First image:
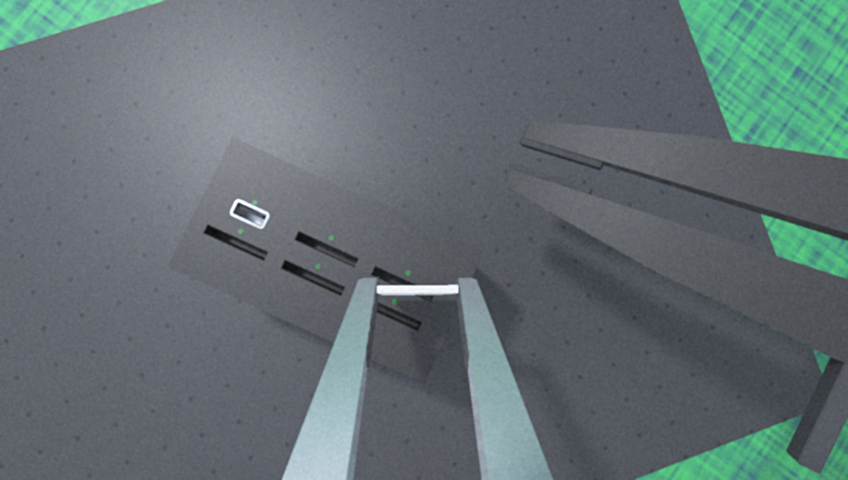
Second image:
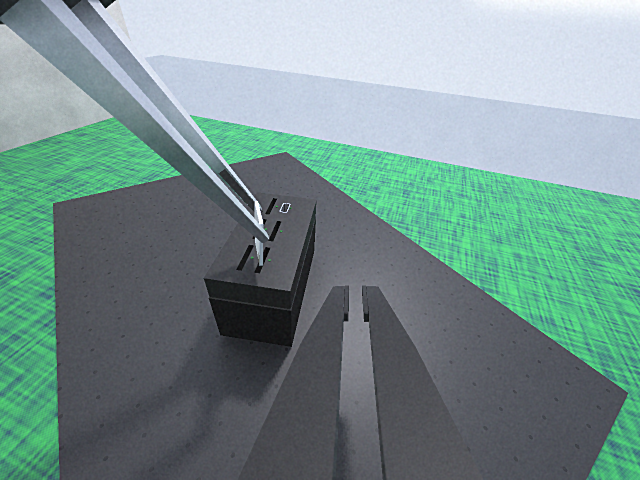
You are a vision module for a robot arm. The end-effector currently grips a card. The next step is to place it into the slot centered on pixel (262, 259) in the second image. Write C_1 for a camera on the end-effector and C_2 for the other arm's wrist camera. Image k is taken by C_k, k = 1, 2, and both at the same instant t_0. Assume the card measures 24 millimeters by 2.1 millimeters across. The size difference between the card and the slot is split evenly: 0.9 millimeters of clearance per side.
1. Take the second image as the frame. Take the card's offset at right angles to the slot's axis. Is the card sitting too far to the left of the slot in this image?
Yes
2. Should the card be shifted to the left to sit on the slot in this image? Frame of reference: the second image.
No
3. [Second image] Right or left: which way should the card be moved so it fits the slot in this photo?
right
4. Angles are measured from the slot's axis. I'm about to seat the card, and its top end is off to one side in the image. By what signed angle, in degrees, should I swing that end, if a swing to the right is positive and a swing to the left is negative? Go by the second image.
-5°
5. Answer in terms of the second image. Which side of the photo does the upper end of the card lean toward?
The right.
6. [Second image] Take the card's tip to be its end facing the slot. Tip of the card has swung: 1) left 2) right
1
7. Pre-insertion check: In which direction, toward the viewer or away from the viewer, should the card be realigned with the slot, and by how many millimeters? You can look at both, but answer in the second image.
Away from the viewer, 5 mm
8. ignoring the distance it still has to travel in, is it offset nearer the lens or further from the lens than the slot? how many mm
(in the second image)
nearer the lens, 5 mm
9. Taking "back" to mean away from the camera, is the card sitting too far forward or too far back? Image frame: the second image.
too far forward
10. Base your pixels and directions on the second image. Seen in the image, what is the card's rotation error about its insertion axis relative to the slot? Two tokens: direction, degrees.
anticlockwise 25
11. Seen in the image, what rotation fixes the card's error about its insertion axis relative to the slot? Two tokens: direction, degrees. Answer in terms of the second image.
clockwise 25
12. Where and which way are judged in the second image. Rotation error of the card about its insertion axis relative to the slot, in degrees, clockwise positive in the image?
-25
